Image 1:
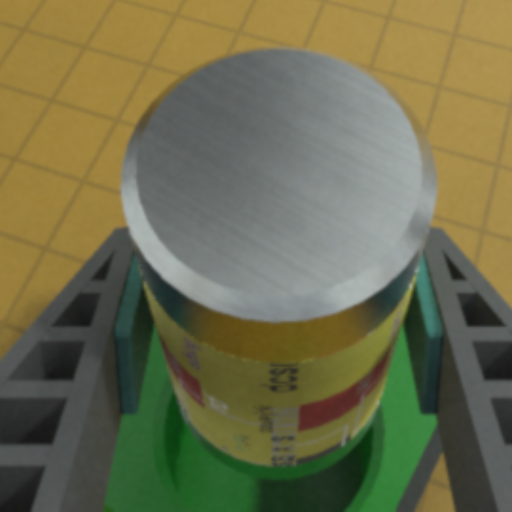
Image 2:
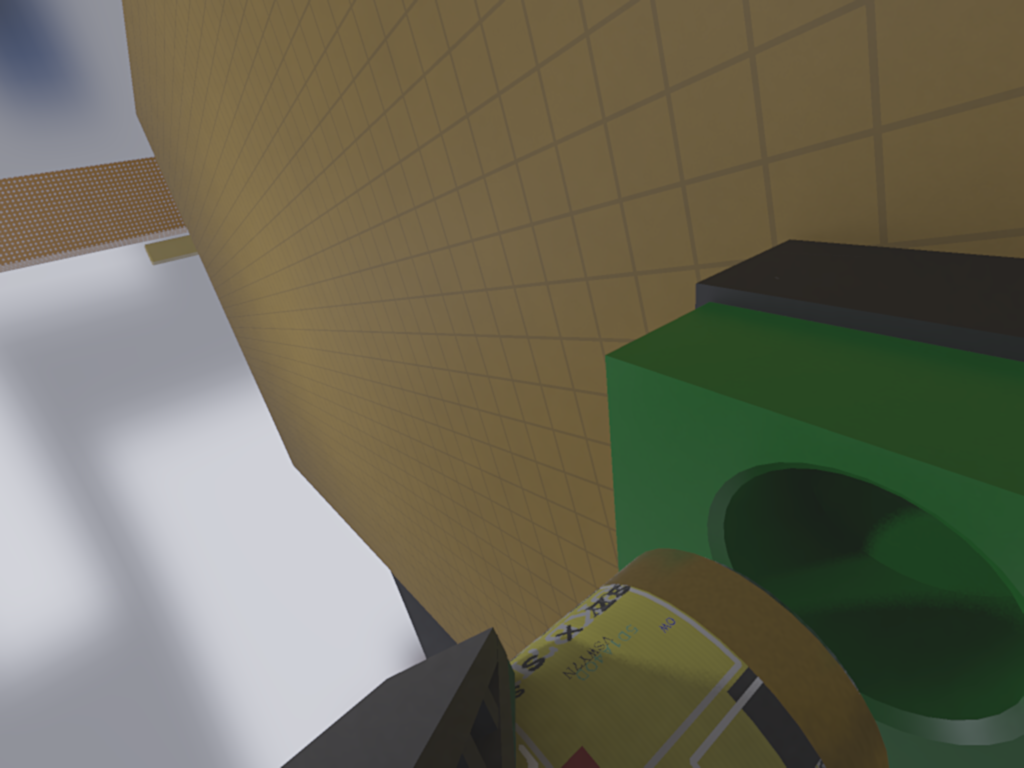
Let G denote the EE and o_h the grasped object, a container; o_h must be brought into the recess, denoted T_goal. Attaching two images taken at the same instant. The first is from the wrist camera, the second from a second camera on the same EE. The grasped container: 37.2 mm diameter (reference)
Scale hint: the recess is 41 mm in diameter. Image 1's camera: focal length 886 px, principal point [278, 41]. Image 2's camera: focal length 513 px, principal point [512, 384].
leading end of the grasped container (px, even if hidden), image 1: [278, 370]
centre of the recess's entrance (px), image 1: [268, 425]
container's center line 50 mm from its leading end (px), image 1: [278, 246]
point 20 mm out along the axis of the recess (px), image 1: [267, 392]
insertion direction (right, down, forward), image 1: [0.00, 0.63, 0.78]
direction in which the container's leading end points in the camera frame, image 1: [0.00, 0.63, 0.78]
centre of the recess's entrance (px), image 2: [840, 597]
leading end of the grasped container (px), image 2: [739, 661]
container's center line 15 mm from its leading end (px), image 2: [670, 739]
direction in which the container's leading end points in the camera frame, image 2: [0.78, -0.38, 0.49]
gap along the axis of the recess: 19.2 mm
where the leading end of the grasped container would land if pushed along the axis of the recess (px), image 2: [808, 582]
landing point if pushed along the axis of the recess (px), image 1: [278, 403]
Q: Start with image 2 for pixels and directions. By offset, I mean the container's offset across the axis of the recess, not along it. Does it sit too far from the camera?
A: Yes.
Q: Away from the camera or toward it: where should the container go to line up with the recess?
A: Toward it
